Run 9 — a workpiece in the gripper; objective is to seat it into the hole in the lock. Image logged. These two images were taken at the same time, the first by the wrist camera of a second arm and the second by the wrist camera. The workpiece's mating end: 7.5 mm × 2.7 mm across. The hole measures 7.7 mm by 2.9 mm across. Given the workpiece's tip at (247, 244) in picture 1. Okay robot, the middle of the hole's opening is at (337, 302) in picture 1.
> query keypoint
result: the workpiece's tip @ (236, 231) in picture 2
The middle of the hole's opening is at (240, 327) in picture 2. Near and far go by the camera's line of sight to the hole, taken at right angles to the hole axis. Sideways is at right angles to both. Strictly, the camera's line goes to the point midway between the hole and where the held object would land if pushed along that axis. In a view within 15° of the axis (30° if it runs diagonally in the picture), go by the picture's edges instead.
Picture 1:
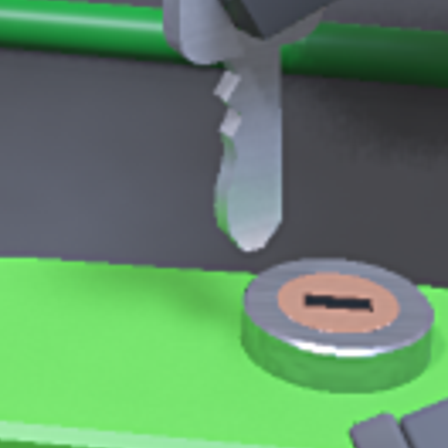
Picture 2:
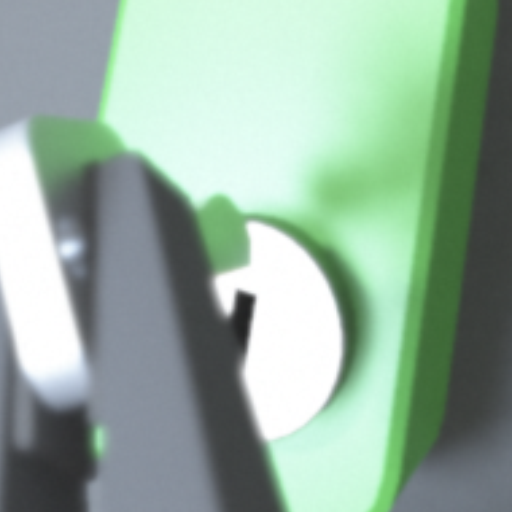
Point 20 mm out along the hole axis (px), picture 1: (348, 153)
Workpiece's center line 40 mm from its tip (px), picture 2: (52, 254)
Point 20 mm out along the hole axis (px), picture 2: (164, 368)
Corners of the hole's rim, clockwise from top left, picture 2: (234, 284), (259, 293), (247, 371), (221, 361)
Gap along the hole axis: 7 mm
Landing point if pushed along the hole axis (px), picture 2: (259, 224)
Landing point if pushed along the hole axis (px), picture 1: (244, 295)
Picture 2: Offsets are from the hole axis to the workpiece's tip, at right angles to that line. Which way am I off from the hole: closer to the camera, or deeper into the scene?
Closer to the camera.
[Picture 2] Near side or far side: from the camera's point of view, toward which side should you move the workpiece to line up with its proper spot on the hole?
Far side
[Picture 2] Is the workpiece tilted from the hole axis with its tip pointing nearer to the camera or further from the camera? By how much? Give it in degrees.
Further, 3°
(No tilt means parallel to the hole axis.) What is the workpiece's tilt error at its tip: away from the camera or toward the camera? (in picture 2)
The tip is off by 3° away from the camera.
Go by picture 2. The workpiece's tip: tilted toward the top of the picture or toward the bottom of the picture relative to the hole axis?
Down
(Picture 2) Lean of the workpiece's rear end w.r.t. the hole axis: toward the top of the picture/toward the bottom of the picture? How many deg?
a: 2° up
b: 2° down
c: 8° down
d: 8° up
a
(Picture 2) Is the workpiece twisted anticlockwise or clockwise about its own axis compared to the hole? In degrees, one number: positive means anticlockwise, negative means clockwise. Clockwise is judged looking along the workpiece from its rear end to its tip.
33
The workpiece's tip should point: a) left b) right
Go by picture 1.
a
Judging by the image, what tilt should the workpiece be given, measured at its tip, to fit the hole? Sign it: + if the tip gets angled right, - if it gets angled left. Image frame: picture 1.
-4°
